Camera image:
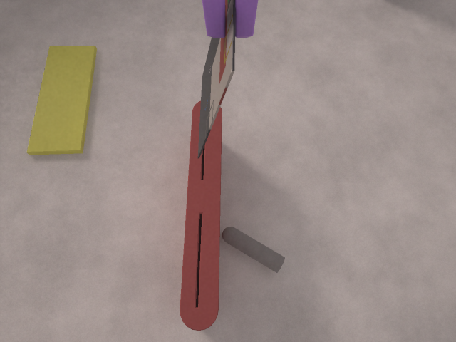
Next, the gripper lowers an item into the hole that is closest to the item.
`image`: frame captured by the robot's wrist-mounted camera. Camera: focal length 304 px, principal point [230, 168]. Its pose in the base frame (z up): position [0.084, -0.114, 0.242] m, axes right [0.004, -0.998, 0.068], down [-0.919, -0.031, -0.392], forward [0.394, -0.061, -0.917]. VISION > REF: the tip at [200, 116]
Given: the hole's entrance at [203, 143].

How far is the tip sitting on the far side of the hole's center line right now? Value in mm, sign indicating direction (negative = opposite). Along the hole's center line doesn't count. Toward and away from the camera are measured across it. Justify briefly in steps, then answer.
Tip at [200, 116], hole at [203, 143]
Gap along the axis ≈ 34.9 mm
Pushed straight in, it lands at [201, 143]
Its miss has a component of 0.2 px closer to the camera
Scale that way ≈ 1.26 px/mm
Offset = 0.2 / 1.26 = 0.2 mm
Final answer: -0.2

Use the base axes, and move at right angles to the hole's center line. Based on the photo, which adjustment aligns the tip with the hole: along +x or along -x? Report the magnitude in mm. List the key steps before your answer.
Move right ≈ 1.5 mm, along [0.07, -1.00, 0.00]
Move farther from the camera ≈ 0.2 mm, along [1.00, 0.07, 0.00]
x: 1.5 × 0.07 + 0.2 × 1.0 = 0.3 mm
Final answer: 0.3 mm +x

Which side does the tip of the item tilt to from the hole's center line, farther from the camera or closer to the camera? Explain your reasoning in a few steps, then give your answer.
Tip at [200, 116]
50 mm back along its center line: [215, 65]
If it were straight, that would be at [198, 54]
The difference has a component of 10.0 px closer to the camera
At about 1.75 px/mm, that's 10.0 / 1.75 = 5.7 mm
Its tail end leans asin(5.7 / 50) = 7° that way, so its tip points farther from the camera
Final answer: Farther

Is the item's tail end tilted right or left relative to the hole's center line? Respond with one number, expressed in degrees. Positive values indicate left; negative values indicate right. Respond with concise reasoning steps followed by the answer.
Tip at [200, 116]
50 mm back along its center line: [215, 65]
If it were straight, that would be at [198, 54]
The difference has a component of 16.7 px right
At about 2.25 px/mm, that's 16.7 / 2.25 = 7.4 mm
Its tail end leans asin(7.4 / 50) = 9° that way, so its tip points left
Final answer: -9

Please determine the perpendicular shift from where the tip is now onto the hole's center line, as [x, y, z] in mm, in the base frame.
[0.3, -1.5, 0.0]

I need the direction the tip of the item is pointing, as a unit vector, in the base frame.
[0.10, 0.16, -0.98]

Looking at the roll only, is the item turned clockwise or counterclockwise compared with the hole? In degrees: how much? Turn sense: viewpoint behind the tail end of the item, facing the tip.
0°

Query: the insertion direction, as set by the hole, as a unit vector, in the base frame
[0.00, 0.00, -1.00]

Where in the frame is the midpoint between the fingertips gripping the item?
[230, 29]

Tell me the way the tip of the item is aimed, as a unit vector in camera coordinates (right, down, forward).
[-0.22, 0.29, 0.93]

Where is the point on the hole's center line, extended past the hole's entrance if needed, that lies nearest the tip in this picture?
[203, 115]
